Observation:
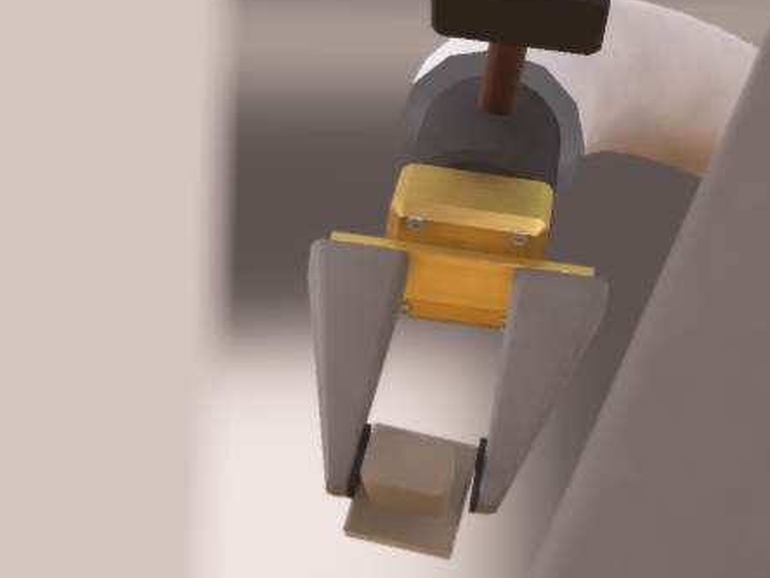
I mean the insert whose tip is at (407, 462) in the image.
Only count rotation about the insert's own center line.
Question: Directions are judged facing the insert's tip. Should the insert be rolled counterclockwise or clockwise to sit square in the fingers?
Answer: counterclockwise

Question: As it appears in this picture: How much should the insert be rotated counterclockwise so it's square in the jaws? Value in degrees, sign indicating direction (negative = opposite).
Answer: +6

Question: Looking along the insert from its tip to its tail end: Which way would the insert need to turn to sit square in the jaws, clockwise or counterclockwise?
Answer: counterclockwise

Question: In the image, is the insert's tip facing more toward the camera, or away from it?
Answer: toward

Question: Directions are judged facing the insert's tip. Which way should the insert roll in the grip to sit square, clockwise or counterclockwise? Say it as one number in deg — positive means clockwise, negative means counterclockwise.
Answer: -6
